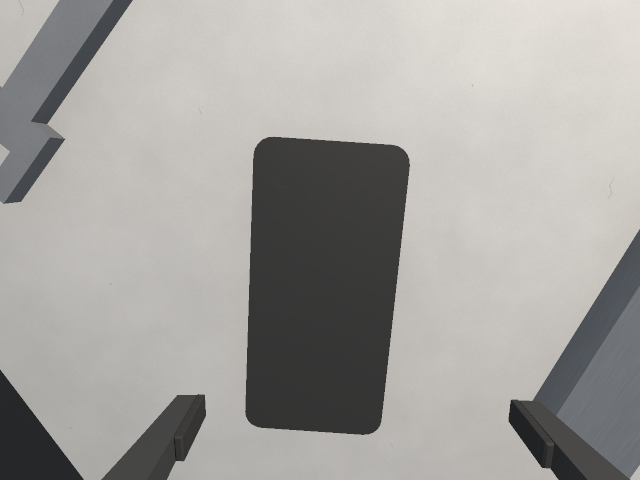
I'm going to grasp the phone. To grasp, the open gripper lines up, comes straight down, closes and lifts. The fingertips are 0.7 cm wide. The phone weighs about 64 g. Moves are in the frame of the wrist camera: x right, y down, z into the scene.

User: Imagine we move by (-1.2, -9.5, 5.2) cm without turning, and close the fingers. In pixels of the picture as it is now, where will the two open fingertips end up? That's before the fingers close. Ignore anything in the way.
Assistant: (215, 133) and (420, 135)

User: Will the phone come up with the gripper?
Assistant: No

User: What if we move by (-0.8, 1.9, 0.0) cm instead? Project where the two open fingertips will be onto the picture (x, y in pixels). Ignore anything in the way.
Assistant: (179, 468) and (481, 474)

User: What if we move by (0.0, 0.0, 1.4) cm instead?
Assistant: (219, 385) and (486, 390)
